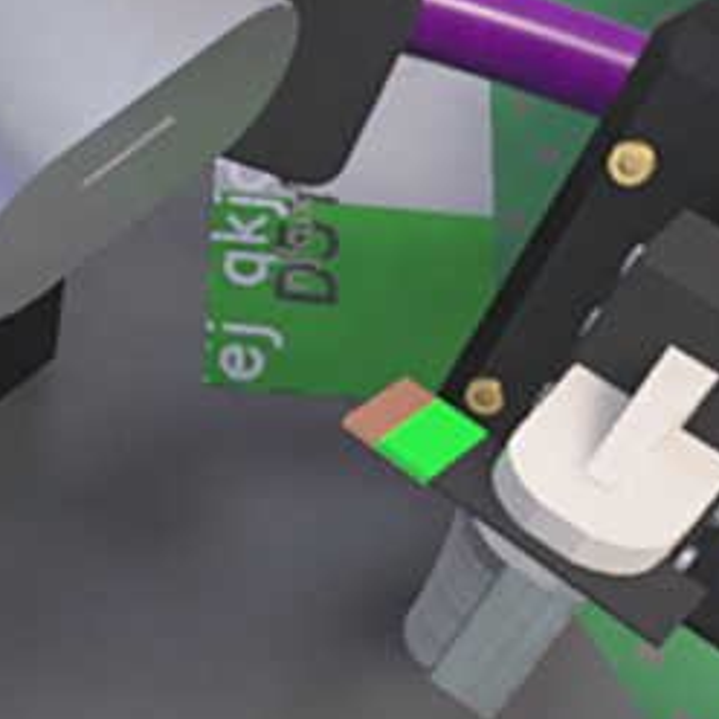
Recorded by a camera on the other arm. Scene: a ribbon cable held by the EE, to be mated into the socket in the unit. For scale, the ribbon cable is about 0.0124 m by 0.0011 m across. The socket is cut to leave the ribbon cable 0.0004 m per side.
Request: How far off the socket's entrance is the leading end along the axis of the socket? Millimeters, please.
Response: 38.5 mm

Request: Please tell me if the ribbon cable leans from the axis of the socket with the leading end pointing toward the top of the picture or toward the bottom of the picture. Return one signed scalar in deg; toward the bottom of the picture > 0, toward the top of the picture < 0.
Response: 7

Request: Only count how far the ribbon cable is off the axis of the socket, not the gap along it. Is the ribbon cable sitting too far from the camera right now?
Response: No

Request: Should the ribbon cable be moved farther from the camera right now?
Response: Yes

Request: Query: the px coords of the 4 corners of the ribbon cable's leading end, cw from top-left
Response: (346, 416), (406, 376), (401, 384), (341, 424)

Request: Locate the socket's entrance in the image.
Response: (130, 145)

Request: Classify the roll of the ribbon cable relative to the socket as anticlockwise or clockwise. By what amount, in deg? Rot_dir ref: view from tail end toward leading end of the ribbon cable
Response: 27° clockwise

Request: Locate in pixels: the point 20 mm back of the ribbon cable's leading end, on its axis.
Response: (543, 519)

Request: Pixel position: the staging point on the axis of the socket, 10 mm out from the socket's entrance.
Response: (195, 204)

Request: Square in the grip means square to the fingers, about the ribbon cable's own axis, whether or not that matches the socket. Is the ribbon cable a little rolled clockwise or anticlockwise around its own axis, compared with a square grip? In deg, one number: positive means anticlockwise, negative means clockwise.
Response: 0

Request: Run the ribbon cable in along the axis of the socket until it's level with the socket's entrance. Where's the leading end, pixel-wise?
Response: (111, 160)

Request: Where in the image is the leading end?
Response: (374, 400)

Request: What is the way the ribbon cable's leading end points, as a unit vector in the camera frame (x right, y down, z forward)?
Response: [-0.71, -0.60, 0.36]

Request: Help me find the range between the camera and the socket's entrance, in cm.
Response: 17.9 cm

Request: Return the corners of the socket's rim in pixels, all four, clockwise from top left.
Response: (86, 174), (175, 107), (173, 118), (84, 184)

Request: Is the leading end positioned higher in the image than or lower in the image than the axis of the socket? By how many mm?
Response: 2.5 mm lower
